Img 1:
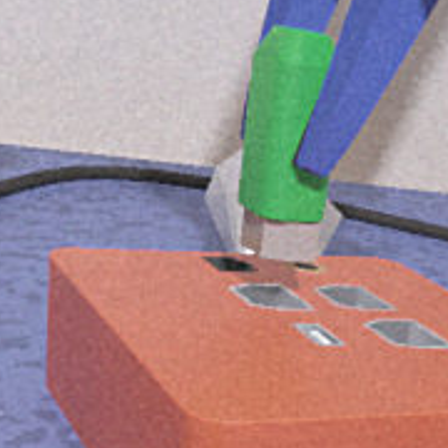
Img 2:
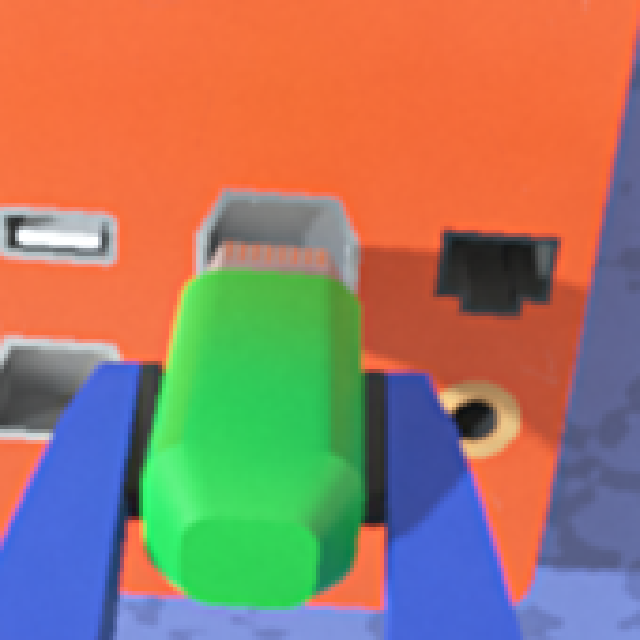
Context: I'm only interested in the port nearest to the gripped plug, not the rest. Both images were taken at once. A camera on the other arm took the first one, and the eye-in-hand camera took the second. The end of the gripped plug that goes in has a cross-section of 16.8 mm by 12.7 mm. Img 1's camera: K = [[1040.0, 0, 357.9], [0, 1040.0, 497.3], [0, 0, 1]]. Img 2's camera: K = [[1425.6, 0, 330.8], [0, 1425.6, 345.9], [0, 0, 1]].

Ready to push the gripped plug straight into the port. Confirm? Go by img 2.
Yes. It's lined up and straight, so slide it straight in.
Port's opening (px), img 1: (269, 296)
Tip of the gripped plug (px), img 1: (274, 251)
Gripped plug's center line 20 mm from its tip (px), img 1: (285, 163)
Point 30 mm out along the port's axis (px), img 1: (285, 166)
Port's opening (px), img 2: (277, 251)
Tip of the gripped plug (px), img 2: (273, 294)
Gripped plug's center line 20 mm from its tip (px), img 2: (264, 390)
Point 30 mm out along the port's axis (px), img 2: (265, 386)
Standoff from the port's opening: 10.7 mm
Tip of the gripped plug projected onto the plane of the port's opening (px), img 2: (277, 251)
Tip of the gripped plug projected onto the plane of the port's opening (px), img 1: (269, 296)
